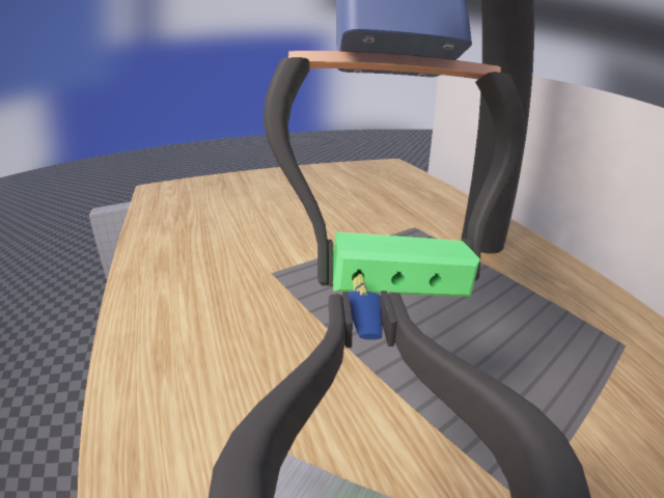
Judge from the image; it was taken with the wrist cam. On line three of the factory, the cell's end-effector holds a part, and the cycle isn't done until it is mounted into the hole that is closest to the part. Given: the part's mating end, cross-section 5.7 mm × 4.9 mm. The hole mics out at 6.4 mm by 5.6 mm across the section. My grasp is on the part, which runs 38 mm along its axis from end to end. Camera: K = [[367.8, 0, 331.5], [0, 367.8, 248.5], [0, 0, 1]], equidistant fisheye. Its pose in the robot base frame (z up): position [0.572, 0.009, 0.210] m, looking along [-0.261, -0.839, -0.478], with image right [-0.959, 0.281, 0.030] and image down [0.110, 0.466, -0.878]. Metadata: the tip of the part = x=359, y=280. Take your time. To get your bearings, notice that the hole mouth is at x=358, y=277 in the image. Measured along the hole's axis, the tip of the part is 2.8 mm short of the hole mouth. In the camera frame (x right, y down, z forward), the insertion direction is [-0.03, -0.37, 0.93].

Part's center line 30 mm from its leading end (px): x=367, y=322
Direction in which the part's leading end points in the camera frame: [-0.03, -0.37, 0.93]
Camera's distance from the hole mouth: 14.8 cm
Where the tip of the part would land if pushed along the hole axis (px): x=358, y=277
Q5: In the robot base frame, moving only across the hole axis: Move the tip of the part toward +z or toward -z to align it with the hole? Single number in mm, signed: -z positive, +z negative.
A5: -0.2
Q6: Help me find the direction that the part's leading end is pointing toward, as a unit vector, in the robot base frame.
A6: [-0.25, -0.96, -0.12]
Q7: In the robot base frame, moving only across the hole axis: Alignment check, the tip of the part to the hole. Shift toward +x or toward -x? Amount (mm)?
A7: 0.0 mm
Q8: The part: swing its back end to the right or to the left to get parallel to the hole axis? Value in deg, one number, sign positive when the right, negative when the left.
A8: 0
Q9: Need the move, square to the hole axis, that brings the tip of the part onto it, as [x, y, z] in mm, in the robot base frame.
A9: [0.0, 0.0, 0.2]
